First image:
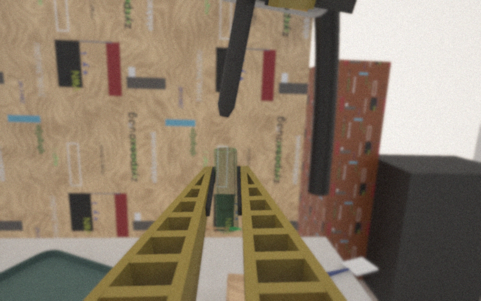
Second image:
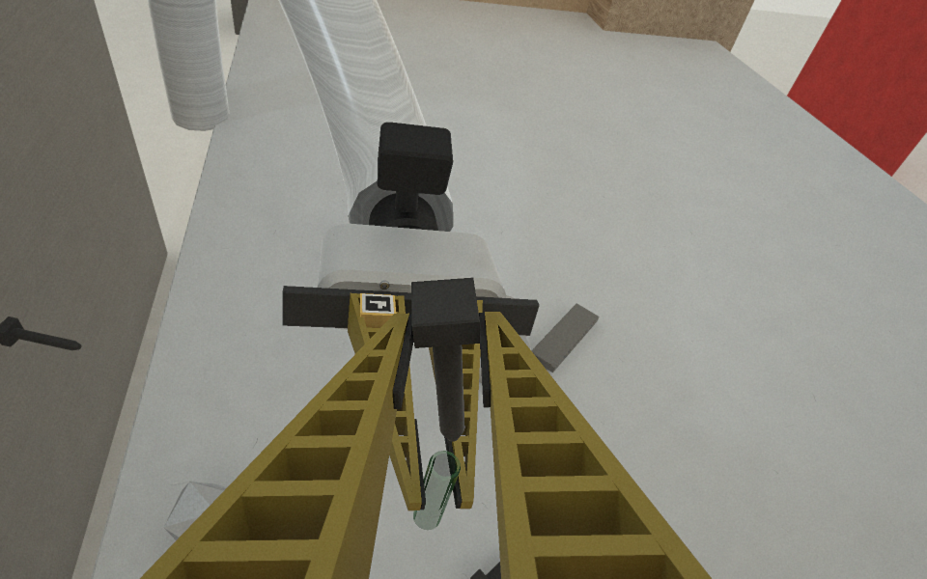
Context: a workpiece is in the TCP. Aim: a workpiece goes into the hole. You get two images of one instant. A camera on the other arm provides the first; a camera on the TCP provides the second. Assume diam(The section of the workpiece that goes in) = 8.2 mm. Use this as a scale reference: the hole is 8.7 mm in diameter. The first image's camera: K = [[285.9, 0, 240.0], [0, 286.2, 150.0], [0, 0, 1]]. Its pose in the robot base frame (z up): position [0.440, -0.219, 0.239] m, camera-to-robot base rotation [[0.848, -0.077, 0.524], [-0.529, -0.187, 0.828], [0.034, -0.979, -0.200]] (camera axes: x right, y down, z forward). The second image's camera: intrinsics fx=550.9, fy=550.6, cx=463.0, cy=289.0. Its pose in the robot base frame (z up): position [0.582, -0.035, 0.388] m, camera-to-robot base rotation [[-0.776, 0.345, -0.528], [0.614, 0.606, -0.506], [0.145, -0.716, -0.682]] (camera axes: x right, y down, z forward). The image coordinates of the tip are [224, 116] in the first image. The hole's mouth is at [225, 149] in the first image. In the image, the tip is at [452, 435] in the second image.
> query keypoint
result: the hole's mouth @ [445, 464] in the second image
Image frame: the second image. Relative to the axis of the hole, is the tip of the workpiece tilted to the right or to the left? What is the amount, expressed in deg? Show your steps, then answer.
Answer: Tip at [452, 435]
50 mm back along its center line: [446, 333]
If it were straight, that would be at [486, 337]
The difference has a component of 39.4 px to the left
At about 3.68 px/mm, that's 39.4 / 3.68 = 10.7 mm
Its rear end leans asin(10.7 / 50) = 12° that way, so its tip points to the right
So: 12° right
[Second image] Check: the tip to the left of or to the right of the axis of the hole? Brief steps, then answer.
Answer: Tip at [452, 435], hole at [445, 464]
Gap along the axis ≈ 16.2 mm
Pushed straight in, it lands at [444, 460]
Its miss has a component of 2.0 px to the left
Scale that way ≈ 2.85 px/mm
Offset = 2.0 / 2.85 = 0.7 mm
So: left
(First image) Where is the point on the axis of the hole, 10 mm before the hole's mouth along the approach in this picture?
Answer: [224, 128]
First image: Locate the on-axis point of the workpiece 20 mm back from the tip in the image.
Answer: [232, 73]
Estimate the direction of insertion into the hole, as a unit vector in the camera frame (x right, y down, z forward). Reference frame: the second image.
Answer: [-0.20, 0.71, 0.67]
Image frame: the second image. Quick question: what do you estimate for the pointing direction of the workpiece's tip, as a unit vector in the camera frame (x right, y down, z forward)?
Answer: [0.02, 0.74, 0.67]
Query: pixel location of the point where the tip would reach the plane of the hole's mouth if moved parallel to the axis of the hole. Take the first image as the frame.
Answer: [225, 149]
